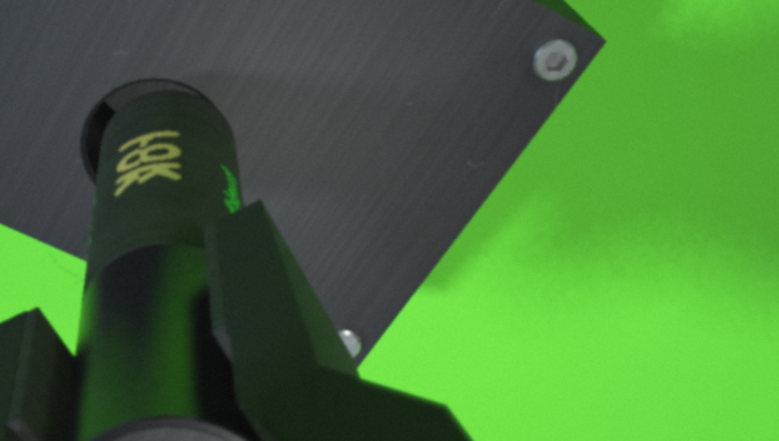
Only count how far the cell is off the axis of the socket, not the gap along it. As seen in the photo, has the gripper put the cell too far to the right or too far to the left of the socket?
It has put it too far to the right.

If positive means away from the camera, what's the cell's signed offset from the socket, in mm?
-4 mm

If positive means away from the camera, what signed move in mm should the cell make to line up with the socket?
+4 mm
